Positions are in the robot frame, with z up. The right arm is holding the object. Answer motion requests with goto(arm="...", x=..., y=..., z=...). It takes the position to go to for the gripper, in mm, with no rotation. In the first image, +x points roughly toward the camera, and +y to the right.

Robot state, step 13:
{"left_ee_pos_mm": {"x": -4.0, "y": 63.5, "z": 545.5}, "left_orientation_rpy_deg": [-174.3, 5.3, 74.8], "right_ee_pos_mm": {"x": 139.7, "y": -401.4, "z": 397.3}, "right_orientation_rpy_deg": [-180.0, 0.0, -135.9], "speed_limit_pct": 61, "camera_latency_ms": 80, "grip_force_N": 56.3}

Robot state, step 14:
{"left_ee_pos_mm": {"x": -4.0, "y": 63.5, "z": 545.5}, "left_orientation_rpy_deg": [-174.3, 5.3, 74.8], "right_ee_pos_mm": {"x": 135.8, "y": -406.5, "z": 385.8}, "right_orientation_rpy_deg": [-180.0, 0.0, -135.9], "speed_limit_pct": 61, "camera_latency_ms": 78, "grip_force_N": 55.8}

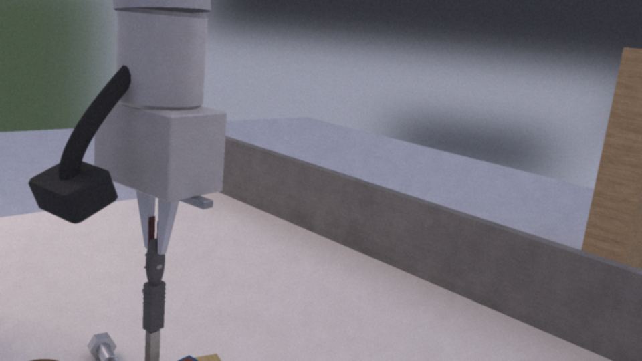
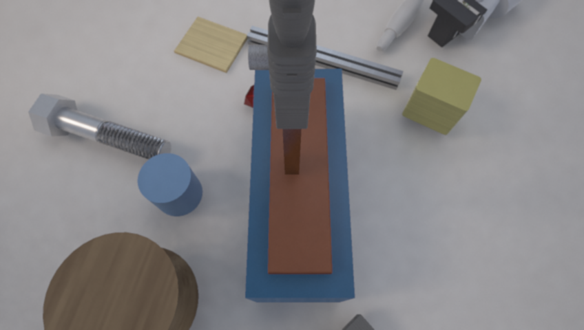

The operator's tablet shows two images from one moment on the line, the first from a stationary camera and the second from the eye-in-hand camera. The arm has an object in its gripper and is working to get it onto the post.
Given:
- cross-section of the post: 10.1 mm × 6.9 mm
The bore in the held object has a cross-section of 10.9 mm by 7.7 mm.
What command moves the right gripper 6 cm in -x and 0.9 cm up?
goto(arm="right", x=75.8, y=-406.5, z=394.8)
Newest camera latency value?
78 ms
